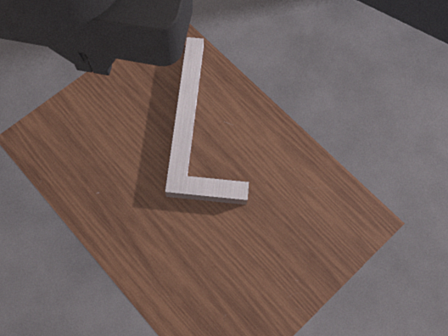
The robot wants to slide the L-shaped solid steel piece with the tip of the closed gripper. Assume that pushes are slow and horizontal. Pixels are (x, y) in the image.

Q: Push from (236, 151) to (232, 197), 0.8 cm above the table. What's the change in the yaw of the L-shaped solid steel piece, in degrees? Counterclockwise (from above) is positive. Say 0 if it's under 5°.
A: -7
